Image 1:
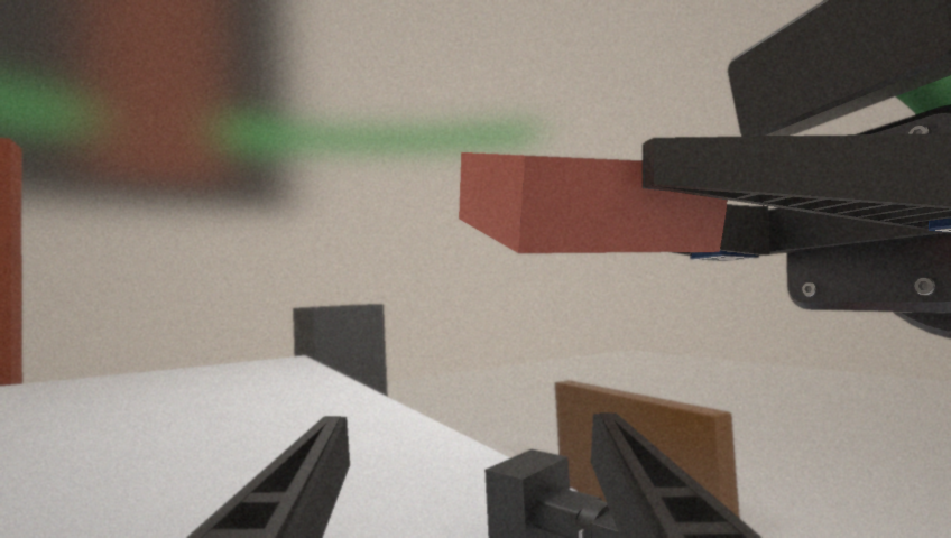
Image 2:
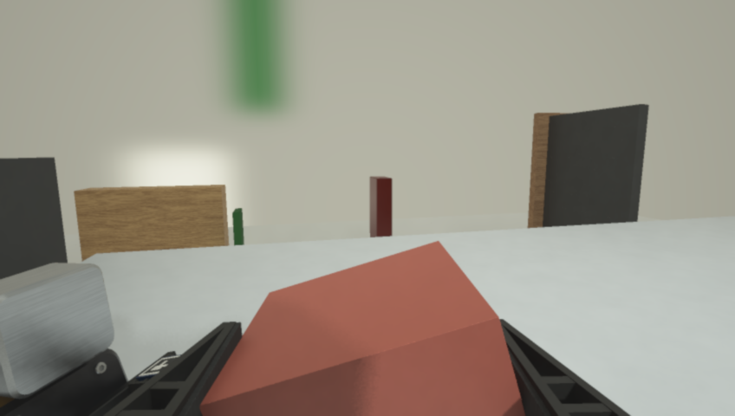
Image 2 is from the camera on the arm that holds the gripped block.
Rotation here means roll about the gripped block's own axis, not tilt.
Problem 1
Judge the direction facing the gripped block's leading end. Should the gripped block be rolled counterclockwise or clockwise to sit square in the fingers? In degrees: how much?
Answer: 17° counterclockwise
